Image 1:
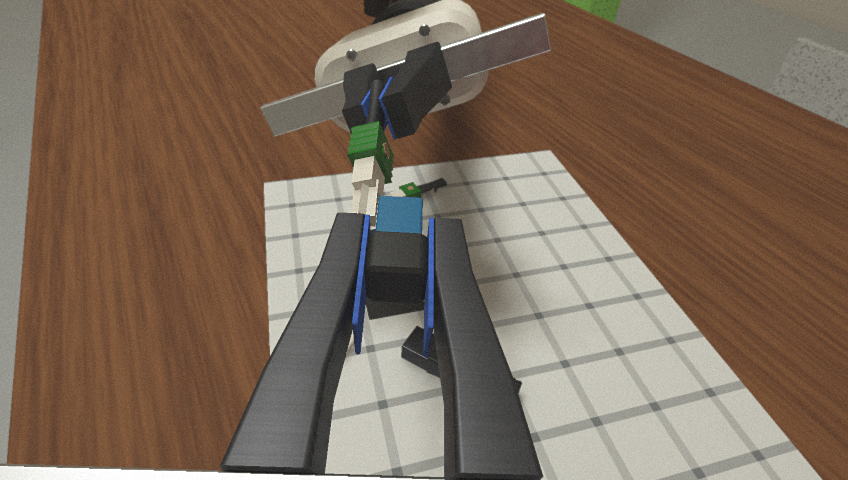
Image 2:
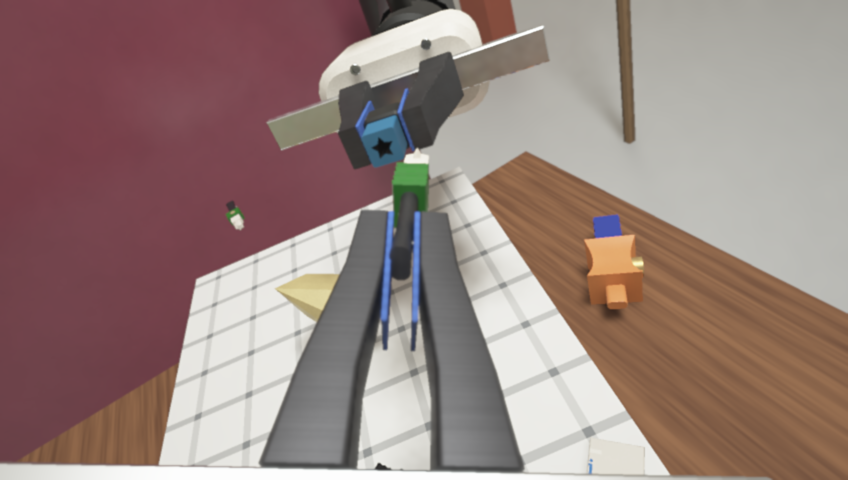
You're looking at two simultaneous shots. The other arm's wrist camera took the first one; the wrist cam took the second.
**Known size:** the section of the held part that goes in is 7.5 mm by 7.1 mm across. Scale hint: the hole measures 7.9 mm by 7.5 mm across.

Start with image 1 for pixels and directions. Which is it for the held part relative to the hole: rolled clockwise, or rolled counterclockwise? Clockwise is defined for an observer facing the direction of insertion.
Clockwise
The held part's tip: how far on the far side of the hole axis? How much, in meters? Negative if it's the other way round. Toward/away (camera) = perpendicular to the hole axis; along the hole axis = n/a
0.0071
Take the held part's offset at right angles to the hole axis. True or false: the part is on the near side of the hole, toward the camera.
False
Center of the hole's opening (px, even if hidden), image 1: [400, 212]
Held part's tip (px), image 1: [363, 220]
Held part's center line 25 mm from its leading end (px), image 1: [371, 159]
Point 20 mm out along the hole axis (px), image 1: [403, 160]
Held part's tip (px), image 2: [417, 158]
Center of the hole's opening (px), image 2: [383, 147]
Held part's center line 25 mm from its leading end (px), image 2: [411, 192]
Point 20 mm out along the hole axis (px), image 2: [374, 172]
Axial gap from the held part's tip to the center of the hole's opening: 0.0017 m
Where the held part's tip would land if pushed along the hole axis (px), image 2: [417, 156]
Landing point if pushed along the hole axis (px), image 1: [363, 225]
